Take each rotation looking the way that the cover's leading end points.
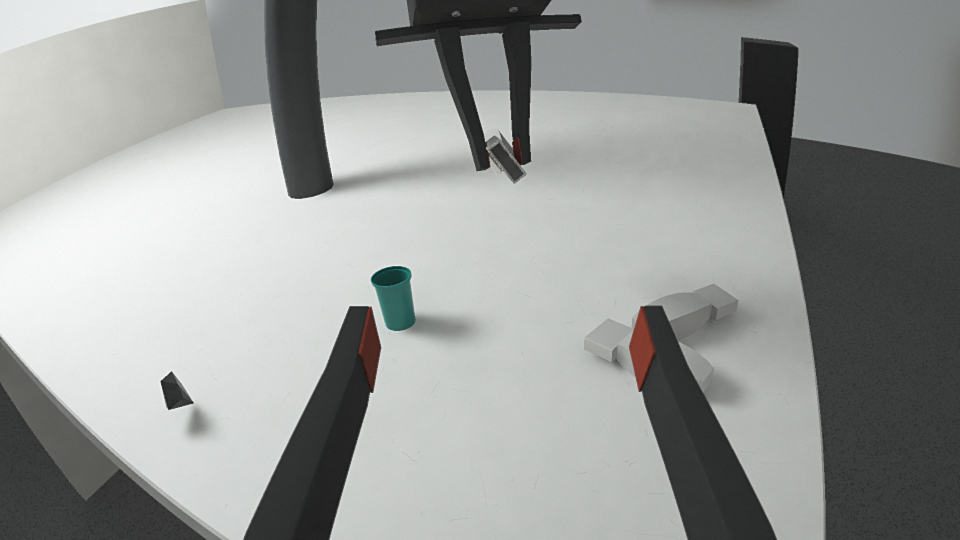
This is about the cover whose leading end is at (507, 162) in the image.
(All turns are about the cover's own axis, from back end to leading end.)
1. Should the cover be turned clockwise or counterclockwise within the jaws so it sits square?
Counterclockwise
